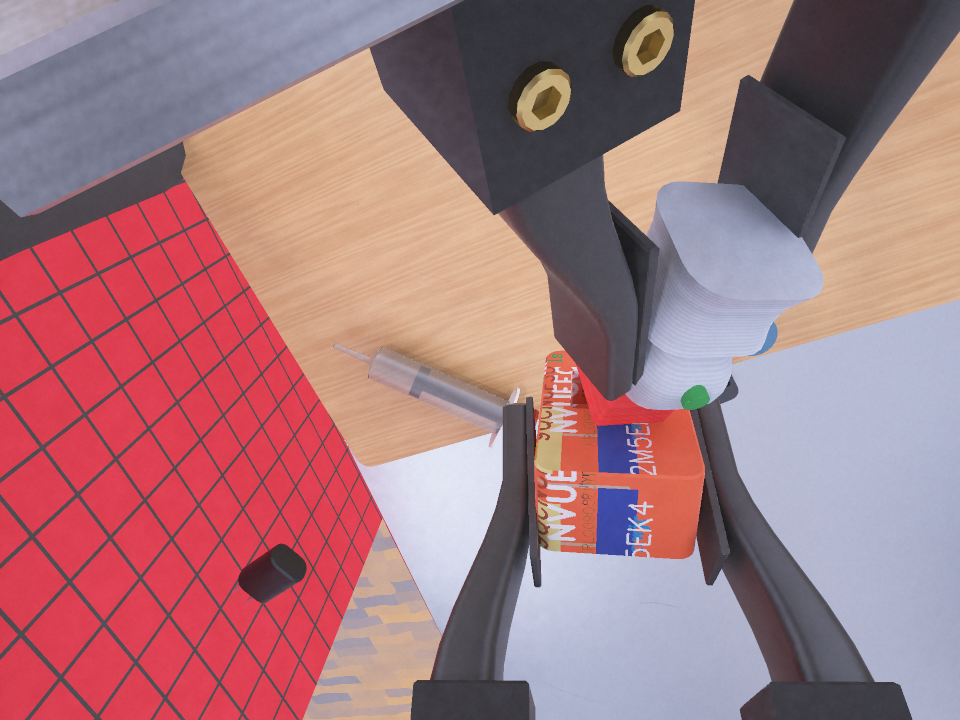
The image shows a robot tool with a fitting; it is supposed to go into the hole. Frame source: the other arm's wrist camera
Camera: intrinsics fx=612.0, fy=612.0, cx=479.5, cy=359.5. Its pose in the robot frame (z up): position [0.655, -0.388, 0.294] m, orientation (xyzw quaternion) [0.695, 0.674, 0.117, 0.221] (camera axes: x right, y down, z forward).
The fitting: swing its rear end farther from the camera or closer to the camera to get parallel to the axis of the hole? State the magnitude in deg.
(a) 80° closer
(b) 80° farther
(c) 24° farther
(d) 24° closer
c

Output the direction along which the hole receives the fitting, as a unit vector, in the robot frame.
[1.00, 0.00, -0.02]

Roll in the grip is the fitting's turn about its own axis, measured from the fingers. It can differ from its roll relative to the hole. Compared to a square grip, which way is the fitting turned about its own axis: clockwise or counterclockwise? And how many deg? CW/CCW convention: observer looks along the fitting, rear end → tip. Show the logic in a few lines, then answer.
Across its tip, its midline runs from (607, 360) to (628, 423)
Square in the fingers, that would run from (596, 363) to (640, 420)
So it's rolled about 22° clockwise
Answer: clockwise, 22°

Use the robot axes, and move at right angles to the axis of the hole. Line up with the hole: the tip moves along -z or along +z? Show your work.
Move right ≈ -1.8 mm, along [0.00, 1.00, 0.08]
Move farther from the camera ≈ 8.0 mm, along [-0.02, 0.08, -1.00]
z: -1.8 × 0.08 + 8.0 × -1.0 = -8.1 mm
Answer: -z

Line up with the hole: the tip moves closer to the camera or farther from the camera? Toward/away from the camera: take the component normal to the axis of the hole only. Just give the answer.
farther

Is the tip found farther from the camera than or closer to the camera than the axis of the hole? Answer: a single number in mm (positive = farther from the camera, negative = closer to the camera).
-8.0

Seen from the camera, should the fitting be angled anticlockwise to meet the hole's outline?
No

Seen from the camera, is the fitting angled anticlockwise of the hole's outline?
Yes

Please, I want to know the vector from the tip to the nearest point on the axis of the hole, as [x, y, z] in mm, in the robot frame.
[-0.2, -1.2, -8.1]

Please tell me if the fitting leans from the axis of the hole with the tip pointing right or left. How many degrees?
left, 21°

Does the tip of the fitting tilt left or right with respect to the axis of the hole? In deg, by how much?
left, 21°

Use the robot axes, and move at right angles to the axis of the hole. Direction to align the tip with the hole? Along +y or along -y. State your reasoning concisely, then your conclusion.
Move right ≈ -1.8 mm, along [0.00, 1.00, 0.08]
Move farther from the camera ≈ 8.0 mm, along [-0.02, 0.08, -1.00]
y: -1.8 × 1.0 + 8.0 × 0.08 = -1.2 mm
Answer: -y
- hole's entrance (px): (608, 389)
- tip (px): (617, 391)
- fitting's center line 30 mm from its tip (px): (701, 285)
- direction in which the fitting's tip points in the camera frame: [-0.21, 0.54, 0.81]
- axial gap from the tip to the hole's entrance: 4.5 mm
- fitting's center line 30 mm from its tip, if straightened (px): (625, 230)
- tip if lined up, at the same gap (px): (608, 369)
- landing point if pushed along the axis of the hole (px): (616, 411)
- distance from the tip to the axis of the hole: 8.2 mm
